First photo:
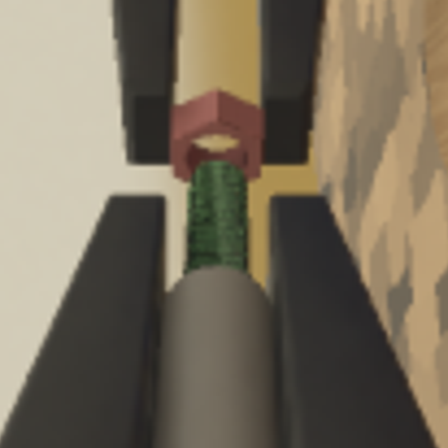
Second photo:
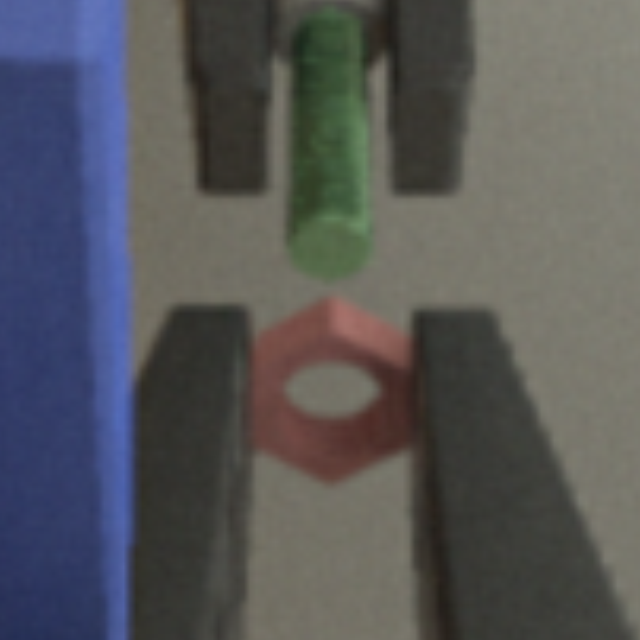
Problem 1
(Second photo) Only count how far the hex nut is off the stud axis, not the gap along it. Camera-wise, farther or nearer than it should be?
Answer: Farther
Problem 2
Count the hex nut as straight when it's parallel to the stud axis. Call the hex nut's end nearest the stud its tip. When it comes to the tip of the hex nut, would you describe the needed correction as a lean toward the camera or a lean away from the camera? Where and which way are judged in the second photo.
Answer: Toward
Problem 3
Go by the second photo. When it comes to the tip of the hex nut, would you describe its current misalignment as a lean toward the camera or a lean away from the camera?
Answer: Away
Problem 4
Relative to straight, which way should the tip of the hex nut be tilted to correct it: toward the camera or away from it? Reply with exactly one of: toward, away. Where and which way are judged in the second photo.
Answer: toward
